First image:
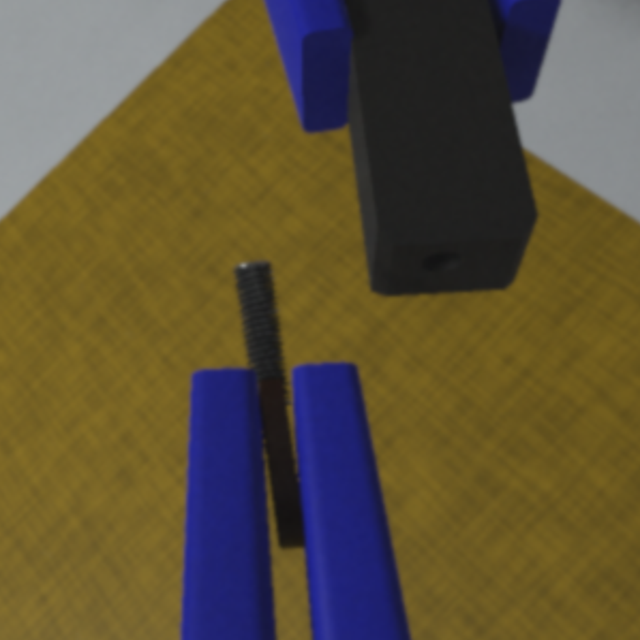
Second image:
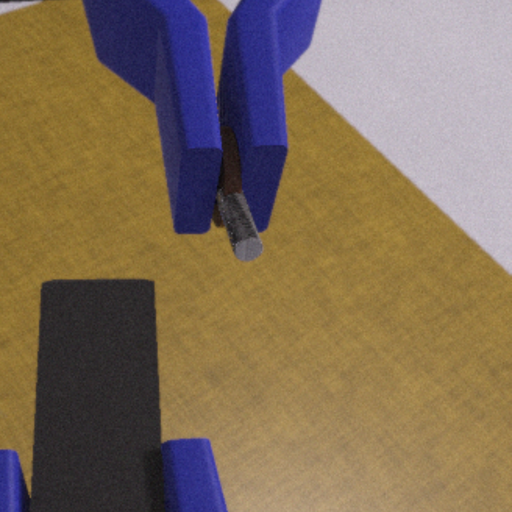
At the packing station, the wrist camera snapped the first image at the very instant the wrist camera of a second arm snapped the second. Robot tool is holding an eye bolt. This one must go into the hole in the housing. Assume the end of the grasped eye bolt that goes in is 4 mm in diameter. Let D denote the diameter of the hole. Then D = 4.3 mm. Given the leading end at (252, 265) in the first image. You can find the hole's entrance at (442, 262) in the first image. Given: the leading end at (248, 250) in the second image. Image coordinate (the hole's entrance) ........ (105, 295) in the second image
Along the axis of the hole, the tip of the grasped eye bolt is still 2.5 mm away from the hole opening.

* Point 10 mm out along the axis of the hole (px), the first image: (457, 353)
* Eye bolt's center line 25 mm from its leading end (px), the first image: (290, 533)
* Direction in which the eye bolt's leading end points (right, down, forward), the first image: [-0.11, -0.95, 0.28]
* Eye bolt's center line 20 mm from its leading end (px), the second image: (221, 172)
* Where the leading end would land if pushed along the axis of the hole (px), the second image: (250, 265)
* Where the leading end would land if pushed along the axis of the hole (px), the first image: (250, 242)
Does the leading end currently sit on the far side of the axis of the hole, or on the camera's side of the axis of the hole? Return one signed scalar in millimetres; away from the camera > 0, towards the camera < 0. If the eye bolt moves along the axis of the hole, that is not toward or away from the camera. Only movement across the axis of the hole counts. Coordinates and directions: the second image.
-5
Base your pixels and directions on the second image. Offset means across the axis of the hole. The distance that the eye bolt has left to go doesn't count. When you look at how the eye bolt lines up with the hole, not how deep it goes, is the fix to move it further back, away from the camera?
Yes
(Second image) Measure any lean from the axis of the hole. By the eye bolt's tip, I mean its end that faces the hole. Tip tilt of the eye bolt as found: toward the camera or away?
As found, the tip is tilted 16° toward the camera.
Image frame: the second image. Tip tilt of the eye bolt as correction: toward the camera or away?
As correction, the tip should be tilted 16° away from the camera.
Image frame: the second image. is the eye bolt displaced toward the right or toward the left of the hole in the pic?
toward the right
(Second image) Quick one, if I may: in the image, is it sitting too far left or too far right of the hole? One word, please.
right
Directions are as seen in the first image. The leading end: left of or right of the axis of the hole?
Left
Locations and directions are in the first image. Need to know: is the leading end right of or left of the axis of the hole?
Left
